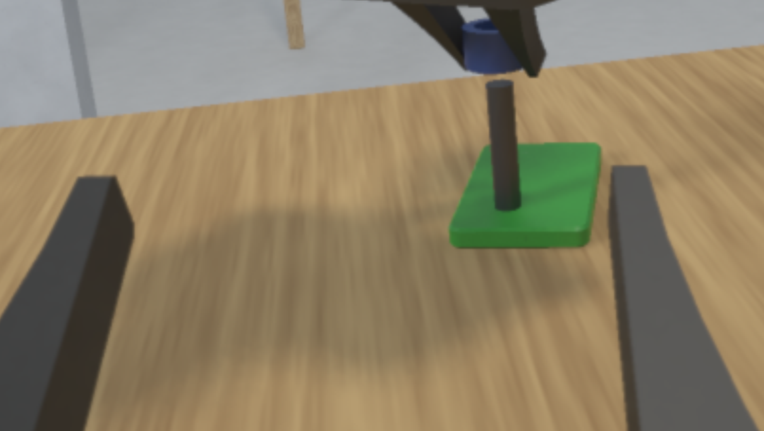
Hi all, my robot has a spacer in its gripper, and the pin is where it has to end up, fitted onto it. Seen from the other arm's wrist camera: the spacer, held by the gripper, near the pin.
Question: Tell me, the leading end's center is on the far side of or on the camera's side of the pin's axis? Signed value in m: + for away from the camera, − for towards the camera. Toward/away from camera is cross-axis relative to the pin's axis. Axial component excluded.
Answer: 0.001

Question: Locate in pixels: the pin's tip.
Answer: (499, 83)

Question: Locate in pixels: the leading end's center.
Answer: (497, 65)

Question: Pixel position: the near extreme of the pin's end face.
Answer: (499, 87)

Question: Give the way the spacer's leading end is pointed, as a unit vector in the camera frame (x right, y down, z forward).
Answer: [0.07, 0.96, 0.28]

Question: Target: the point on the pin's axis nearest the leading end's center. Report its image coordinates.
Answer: (498, 66)

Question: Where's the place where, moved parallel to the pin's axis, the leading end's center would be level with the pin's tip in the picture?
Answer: (498, 82)
